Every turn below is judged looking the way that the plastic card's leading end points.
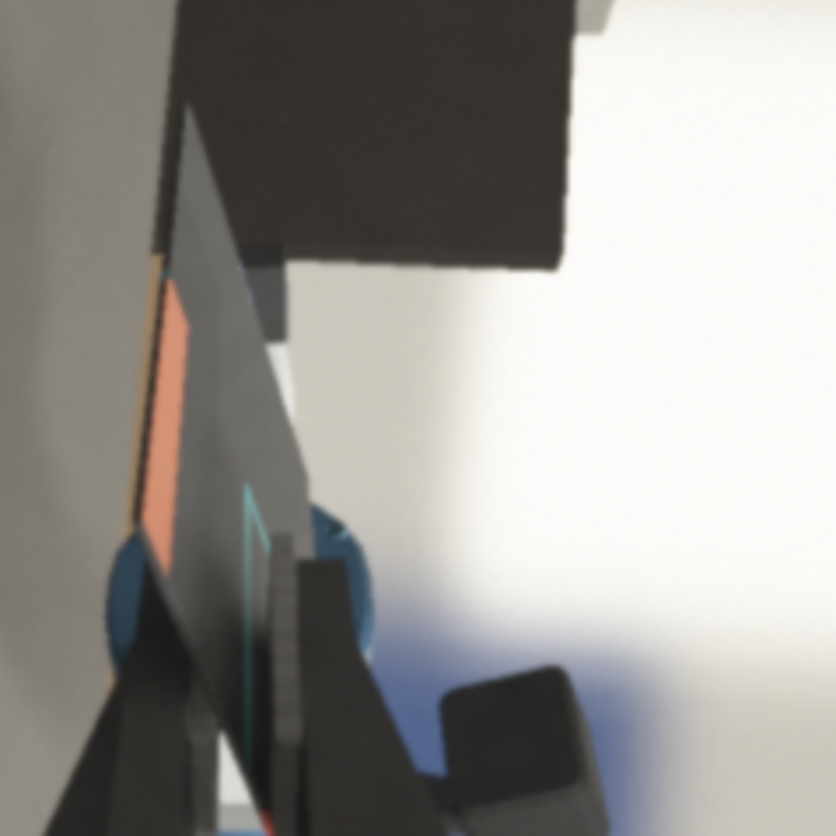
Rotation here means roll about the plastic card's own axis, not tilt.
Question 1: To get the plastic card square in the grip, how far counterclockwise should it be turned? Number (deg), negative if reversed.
-17
